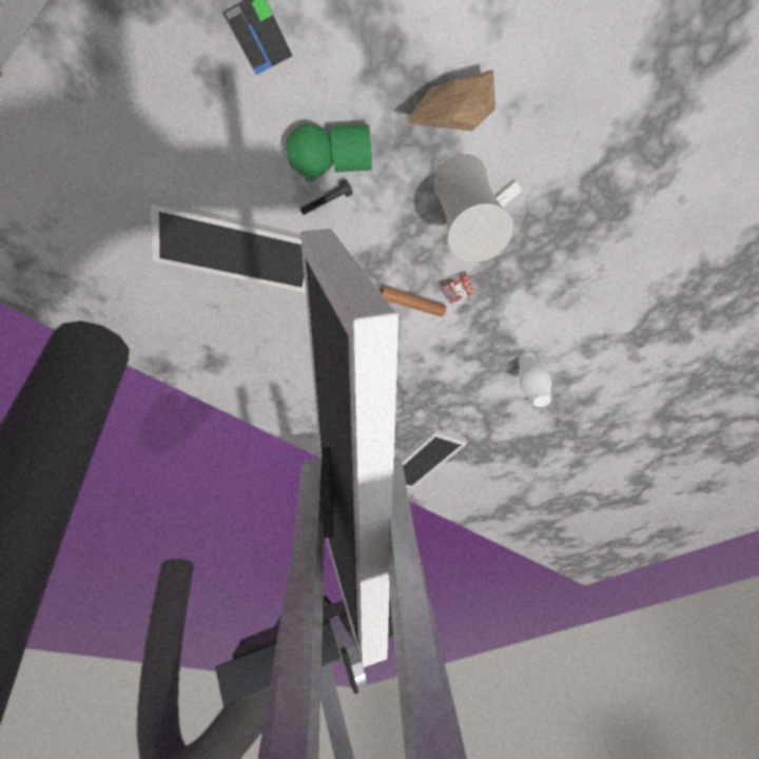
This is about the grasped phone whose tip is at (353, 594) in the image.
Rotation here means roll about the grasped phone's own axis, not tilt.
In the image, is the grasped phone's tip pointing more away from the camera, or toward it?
Away
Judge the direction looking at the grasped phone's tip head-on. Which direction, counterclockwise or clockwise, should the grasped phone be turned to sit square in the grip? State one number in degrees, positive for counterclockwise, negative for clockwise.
14
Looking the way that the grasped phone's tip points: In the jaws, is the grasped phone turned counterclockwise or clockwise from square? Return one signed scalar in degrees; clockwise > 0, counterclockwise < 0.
-14
